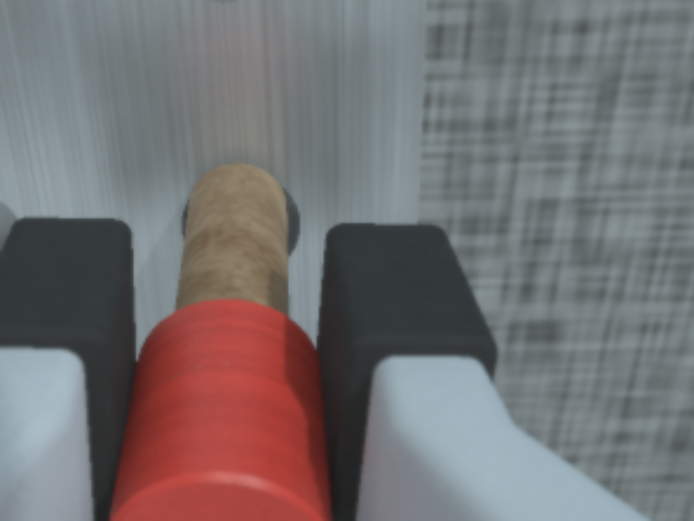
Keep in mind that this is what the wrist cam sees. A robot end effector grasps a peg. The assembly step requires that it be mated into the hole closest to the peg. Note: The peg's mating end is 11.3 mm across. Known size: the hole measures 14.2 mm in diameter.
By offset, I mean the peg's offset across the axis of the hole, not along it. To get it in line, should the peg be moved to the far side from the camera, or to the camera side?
To the far side from the camera, 3.1 mm.
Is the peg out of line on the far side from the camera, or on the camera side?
On the camera side, 3.1 mm.
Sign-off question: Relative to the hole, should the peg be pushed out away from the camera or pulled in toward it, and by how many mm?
Out away from the camera, 3.1 mm
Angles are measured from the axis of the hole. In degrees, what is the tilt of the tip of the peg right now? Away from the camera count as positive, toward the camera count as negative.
-4°
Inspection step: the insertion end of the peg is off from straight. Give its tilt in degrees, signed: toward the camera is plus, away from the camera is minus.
4°
